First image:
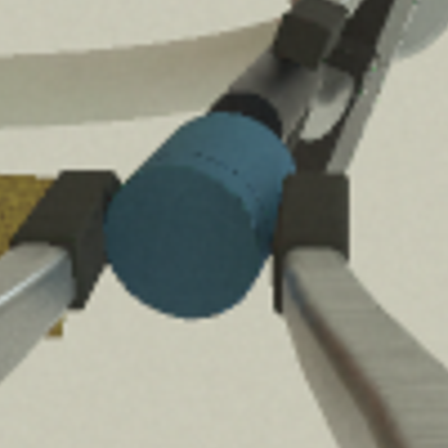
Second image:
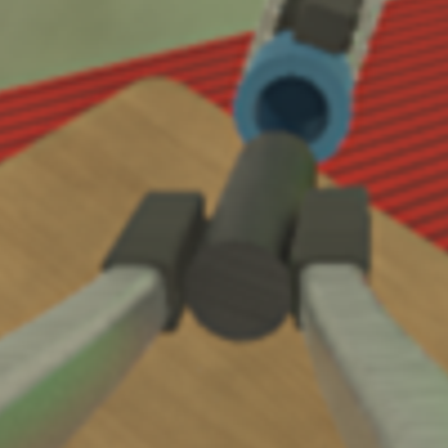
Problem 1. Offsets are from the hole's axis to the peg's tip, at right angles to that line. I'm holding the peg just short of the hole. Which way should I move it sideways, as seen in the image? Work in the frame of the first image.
Right.
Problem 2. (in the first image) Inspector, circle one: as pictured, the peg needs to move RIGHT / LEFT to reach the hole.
Right
